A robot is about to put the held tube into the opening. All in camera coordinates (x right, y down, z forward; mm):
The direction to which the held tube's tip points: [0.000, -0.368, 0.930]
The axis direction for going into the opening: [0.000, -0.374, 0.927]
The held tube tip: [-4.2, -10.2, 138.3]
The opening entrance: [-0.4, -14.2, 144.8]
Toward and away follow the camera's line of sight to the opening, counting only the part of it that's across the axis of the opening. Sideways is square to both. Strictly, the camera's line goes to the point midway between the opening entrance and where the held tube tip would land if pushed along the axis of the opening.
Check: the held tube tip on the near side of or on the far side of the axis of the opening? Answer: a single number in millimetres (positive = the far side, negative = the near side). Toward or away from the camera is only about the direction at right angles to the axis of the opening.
1.4
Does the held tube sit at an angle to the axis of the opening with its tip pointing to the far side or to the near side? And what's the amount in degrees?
0 degrees
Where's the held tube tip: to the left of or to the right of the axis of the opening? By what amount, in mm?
Left, 3.8 mm
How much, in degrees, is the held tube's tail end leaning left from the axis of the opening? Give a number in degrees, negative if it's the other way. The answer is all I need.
0
